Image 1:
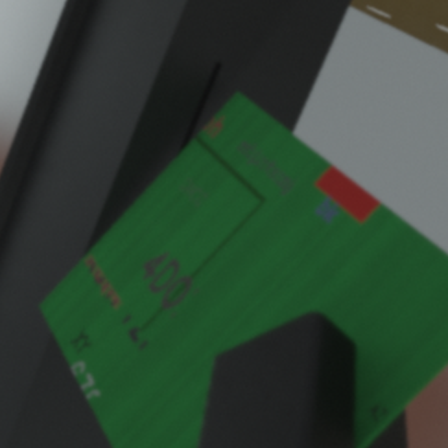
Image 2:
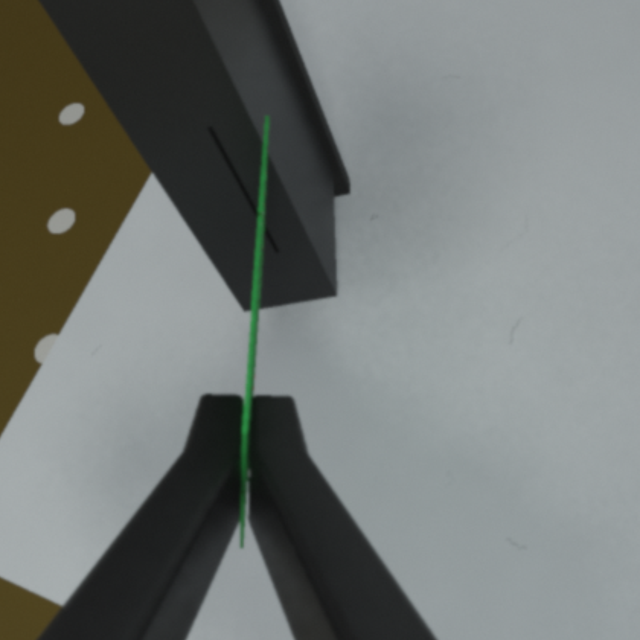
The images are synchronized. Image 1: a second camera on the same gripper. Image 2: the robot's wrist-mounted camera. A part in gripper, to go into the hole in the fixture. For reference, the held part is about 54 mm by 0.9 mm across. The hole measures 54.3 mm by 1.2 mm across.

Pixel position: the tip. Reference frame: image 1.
[138, 201]
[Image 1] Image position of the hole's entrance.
[162, 198]
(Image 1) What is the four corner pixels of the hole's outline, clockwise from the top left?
[214, 66], [220, 69], [113, 322], [108, 321]
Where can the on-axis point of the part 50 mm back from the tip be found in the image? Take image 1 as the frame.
[240, 325]
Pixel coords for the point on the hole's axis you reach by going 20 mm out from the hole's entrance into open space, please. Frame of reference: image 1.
[202, 231]
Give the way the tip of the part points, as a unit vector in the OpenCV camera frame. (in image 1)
[-0.35, -0.47, 0.81]
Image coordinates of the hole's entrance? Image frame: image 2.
[246, 195]
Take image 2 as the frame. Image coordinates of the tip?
[263, 194]
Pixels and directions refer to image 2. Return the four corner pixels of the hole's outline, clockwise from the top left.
[208, 130], [213, 129], [278, 250], [274, 250]
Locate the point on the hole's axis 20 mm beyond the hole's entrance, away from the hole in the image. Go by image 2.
[245, 256]
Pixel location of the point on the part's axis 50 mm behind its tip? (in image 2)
[252, 352]
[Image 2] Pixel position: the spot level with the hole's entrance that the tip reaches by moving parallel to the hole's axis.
[264, 187]
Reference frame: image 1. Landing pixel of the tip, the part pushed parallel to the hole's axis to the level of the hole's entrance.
[134, 197]
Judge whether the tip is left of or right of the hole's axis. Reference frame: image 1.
Left
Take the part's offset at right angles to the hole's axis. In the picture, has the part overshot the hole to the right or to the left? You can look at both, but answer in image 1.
It has overshot to the left.
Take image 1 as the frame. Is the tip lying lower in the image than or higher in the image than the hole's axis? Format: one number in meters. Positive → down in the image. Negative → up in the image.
-0.0008
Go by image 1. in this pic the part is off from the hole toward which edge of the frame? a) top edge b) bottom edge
a
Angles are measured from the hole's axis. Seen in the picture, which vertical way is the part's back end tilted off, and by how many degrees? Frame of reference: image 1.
Down, 5°
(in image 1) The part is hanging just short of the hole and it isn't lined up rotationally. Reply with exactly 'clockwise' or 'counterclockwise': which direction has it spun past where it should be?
clockwise
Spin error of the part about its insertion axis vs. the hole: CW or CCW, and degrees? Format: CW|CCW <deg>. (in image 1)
CW 20
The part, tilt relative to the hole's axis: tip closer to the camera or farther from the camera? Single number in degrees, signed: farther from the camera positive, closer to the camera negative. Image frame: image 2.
4
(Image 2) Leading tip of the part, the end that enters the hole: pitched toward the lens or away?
Away
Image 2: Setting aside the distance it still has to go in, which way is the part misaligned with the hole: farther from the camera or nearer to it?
Nearer
